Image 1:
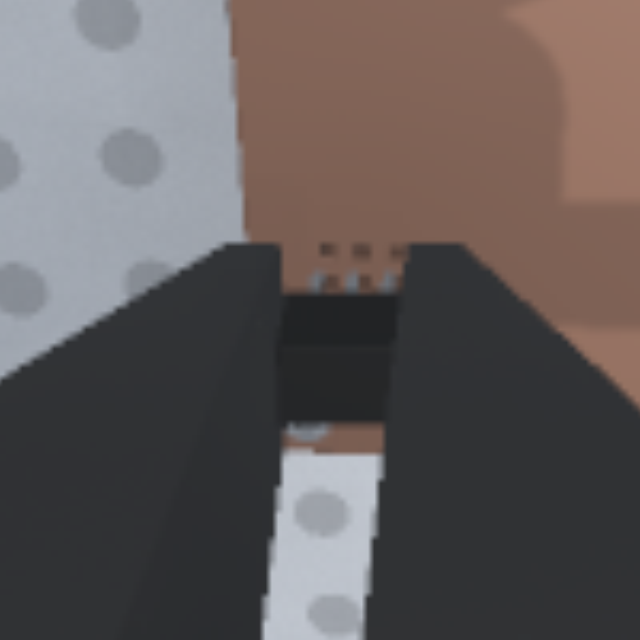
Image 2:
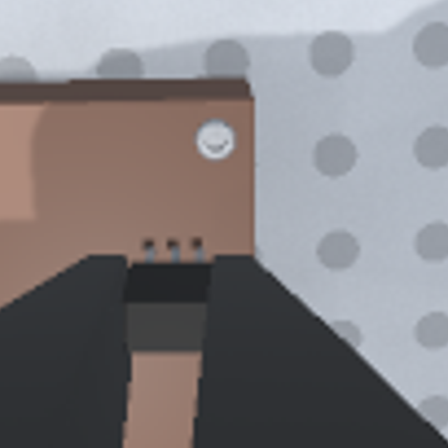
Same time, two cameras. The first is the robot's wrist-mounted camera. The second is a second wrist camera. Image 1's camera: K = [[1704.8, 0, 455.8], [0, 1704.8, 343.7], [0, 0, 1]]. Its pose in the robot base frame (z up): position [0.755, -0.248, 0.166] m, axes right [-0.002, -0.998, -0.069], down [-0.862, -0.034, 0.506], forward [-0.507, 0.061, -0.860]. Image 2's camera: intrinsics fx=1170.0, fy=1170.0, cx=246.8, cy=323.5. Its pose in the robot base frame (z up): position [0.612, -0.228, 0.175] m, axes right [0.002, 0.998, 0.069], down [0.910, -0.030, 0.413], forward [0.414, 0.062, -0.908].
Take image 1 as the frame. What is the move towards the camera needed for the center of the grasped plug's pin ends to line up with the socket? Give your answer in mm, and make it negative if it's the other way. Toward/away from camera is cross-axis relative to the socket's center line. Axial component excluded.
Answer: 0.6
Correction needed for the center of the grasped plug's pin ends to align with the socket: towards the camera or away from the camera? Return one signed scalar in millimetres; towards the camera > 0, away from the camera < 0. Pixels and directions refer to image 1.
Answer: 0.6
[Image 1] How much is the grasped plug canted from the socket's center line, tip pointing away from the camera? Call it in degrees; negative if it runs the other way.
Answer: 4
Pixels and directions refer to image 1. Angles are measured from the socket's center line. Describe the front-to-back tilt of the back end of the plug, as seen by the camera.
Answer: Leaning toward the camera
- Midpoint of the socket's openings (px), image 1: (363, 268)
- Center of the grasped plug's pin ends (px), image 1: (353, 291)
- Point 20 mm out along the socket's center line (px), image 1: (337, 370)
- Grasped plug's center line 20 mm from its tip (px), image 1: (342, 389)
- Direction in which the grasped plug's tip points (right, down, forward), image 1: [0.00, -0.46, 0.89]
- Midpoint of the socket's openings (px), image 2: (172, 255)
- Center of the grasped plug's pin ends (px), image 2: (176, 263)
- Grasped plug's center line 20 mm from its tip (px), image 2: (167, 327)
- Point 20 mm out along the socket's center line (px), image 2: (174, 310)
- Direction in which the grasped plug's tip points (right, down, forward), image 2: [0.00, -0.46, 0.89]
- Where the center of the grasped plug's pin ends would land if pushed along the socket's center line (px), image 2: (175, 252)
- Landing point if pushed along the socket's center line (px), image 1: (358, 272)
